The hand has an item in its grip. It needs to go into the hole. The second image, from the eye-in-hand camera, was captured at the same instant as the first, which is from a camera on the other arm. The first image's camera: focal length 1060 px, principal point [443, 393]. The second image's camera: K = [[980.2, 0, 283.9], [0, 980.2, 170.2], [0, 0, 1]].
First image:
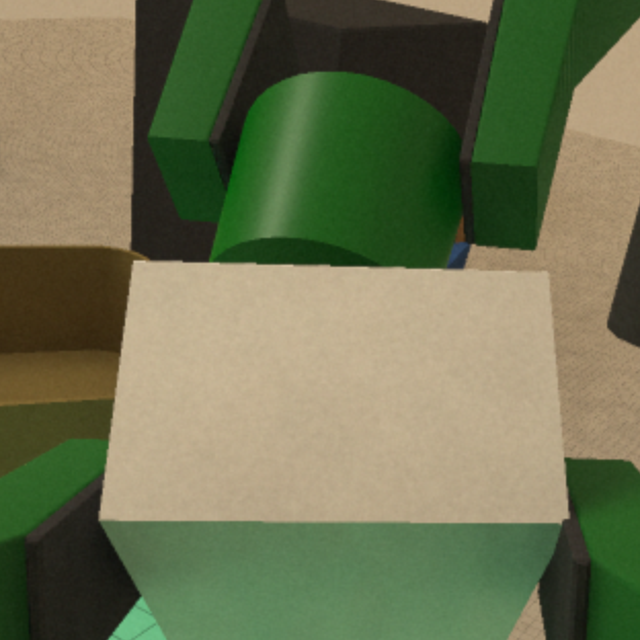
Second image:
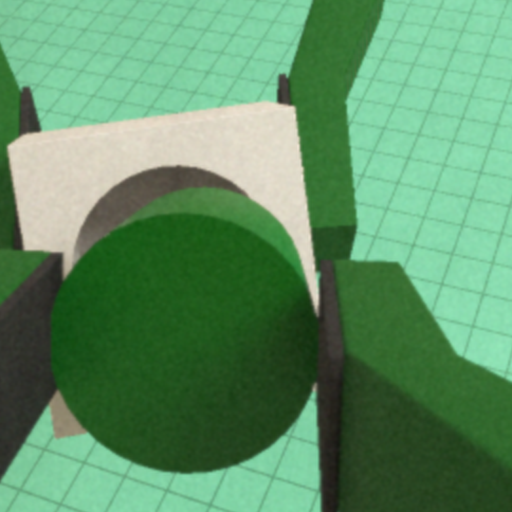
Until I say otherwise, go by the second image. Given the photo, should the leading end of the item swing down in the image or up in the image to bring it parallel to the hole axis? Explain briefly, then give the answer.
Leading end at [204, 284]
20 mm back along its center line: [188, 334]
If it were straight, that would be at [220, 321]
The difference has a component of 11.7 px down in the image
At about 8.48 px/mm, that's 11.7 / 8.48 = 1.4 mm
Its tail end leans asin(1.4 / 20) = 4° that way, so its leading end points up in the image
Final answer: Down

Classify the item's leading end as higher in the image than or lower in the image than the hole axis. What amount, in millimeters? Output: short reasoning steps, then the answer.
Leading end at [204, 284], hole at [176, 266]
Gap along the axis ≈ 8.3 mm
Pushed straight in, it lands at [199, 272]
Its miss has a component of 6.9 px down in the image
Scale that way ≈ 6.87 px/mm
Offset = 6.9 / 6.87 = 1.0 mm
Final answer: Lower, 1.0 mm

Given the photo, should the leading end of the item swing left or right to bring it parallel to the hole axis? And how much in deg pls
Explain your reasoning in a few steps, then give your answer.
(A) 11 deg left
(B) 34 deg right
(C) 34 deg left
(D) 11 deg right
Leading end at [204, 284]
20 mm back along its center line: [188, 334]
If it were straight, that would be at [220, 321]
The difference has a component of 31.9 px left
At about 8.66 px/mm, that's 31.9 / 8.66 = 3.7 mm
Its tail end leans asin(3.7 / 20) = 11° that way, so its leading end points right
Final answer: A

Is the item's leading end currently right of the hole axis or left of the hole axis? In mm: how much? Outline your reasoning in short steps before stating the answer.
Leading end at [204, 284], hole at [176, 266]
Gap along the axis ≈ 8.3 mm
Pushed straight in, it lands at [199, 272]
Its miss has a component of 23.6 px right
Scale that way ≈ 6.99 px/mm
Offset = 23.6 / 6.99 = 3.4 mm
Final answer: Right, 3.4 mm
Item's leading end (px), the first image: [316, 310]
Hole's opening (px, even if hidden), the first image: [341, 366]
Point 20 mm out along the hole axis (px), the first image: [345, 224]
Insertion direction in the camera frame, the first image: [0.02, 0.89, -0.46]
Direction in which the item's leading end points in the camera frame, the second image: [0.01, -0.17, 0.99]
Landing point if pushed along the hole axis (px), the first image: [313, 371]

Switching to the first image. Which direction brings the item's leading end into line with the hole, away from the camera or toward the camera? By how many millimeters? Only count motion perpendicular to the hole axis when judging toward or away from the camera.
Toward, 1.5 mm
